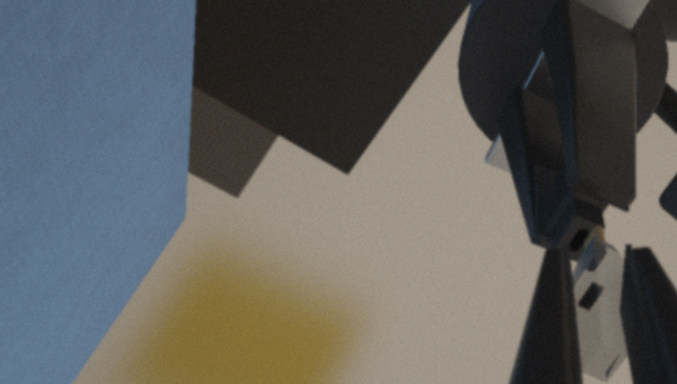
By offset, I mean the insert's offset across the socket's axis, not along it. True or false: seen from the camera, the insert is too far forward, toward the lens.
True
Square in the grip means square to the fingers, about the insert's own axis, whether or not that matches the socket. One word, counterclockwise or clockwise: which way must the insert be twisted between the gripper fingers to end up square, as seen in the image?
counterclockwise
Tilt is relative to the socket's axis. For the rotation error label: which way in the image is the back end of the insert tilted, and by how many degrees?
Left, 2°
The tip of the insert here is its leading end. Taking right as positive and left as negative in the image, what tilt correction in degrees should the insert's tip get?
-2°
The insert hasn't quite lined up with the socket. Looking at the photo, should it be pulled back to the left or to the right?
It should be pulled back to the left.
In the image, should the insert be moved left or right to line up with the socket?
Left
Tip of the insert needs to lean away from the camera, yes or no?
No
